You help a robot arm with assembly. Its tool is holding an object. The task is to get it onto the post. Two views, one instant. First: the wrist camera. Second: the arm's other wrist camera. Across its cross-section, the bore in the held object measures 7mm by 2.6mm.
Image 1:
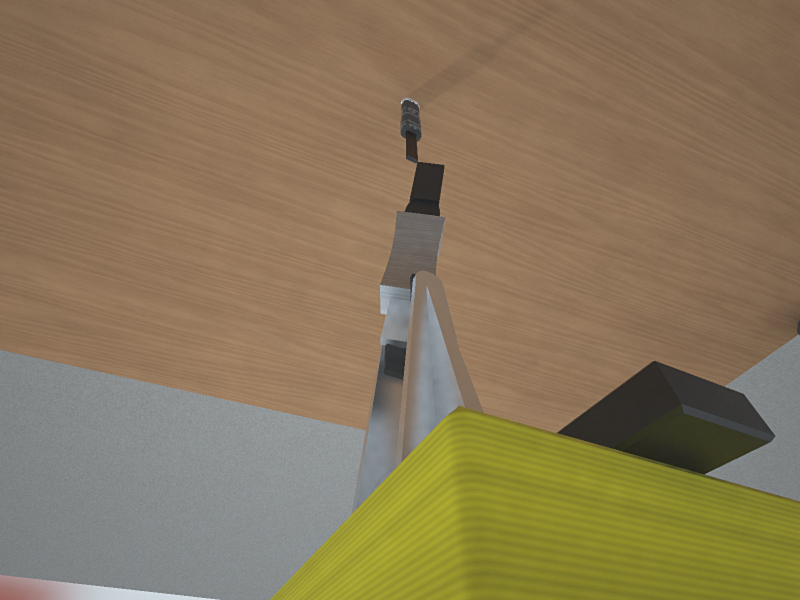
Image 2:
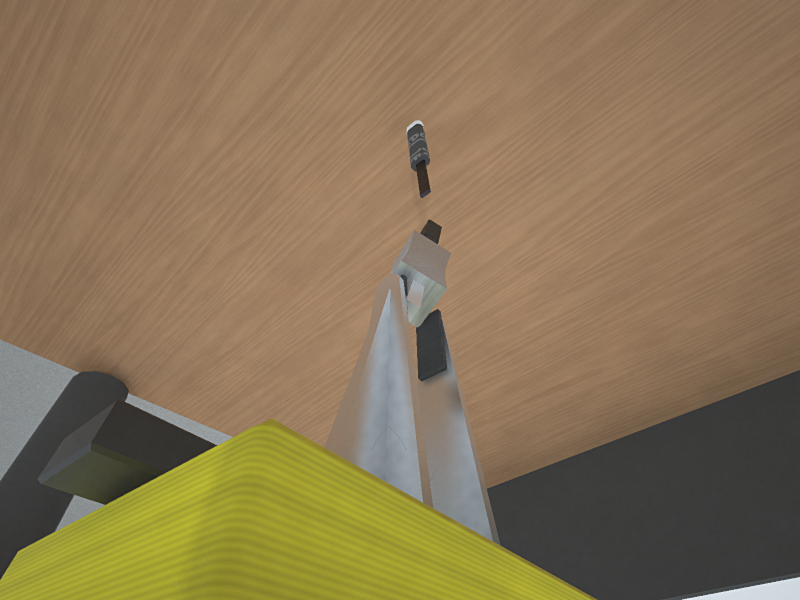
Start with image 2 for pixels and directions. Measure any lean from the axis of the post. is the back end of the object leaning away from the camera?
no
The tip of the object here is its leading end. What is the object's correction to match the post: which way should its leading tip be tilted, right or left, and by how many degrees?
Left, 8 degrees
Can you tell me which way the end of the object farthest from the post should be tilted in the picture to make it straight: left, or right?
Right
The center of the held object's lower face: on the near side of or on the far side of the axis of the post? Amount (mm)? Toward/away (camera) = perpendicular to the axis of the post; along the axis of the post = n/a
8.7 mm to the far side
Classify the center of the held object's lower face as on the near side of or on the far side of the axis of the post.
Far side
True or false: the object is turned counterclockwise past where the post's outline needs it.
True
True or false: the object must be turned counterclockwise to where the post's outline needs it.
False
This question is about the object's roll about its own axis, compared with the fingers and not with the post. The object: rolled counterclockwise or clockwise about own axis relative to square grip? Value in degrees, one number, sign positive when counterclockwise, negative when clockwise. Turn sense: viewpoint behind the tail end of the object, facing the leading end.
22
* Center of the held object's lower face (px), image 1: (430, 170)
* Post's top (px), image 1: (412, 159)
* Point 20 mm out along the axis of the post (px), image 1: (412, 176)
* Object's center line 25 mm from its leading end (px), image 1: (423, 209)
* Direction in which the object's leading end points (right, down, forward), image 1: [0.16, -0.82, 0.55]
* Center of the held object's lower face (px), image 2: (429, 232)
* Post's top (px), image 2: (425, 193)
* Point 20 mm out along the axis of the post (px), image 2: (428, 213)
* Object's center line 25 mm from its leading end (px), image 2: (424, 249)
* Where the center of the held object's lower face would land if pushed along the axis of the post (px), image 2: (425, 208)
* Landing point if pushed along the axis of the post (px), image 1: (428, 150)
